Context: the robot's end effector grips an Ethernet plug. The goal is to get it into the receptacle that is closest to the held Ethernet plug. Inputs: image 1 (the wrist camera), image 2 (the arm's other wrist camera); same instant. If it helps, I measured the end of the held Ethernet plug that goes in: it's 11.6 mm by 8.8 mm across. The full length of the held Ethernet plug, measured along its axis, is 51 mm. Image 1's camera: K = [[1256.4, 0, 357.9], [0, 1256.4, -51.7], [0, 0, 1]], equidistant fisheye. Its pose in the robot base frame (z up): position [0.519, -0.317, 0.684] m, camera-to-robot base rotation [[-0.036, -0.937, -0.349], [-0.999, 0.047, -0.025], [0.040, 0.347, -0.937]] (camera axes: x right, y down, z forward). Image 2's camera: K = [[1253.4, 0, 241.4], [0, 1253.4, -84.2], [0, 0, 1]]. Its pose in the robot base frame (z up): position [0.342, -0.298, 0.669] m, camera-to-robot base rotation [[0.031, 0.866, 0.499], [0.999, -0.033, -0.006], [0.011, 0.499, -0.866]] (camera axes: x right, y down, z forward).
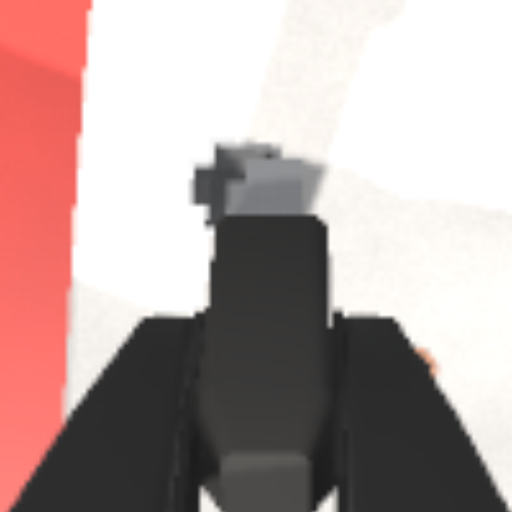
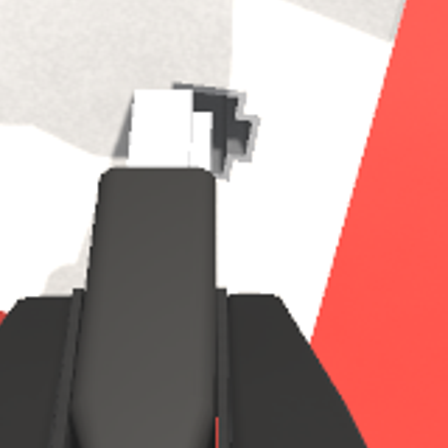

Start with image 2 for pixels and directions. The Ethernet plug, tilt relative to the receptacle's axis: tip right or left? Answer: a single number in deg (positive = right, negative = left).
0
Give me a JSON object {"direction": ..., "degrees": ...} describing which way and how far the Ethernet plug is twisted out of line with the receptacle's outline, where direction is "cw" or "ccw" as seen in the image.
{"direction": "ccw", "degrees": 9}
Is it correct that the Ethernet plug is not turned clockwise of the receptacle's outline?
Yes
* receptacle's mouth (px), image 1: (239, 190)
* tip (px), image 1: (274, 198)
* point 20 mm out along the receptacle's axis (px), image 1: (231, 285)
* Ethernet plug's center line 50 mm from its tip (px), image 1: (265, 486)
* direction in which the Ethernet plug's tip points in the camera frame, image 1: [-0.04, -0.35, 0.94]
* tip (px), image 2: (164, 126)
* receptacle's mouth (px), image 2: (201, 132)
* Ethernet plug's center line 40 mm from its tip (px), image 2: (146, 409)
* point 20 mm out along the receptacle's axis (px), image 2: (198, 255)
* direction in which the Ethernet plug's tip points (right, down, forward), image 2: [-0.01, -0.50, 0.87]
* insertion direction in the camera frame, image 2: [-0.01, -0.50, 0.87]
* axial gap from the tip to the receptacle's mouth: 0 mm
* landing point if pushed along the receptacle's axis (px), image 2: (164, 125)
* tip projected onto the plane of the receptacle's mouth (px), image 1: (275, 197)
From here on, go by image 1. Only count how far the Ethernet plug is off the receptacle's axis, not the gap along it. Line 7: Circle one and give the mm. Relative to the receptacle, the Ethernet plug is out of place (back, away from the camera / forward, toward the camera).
Back, away from the camera, 1 mm
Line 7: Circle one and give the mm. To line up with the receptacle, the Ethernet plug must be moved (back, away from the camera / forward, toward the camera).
Forward, toward the camera, 1 mm
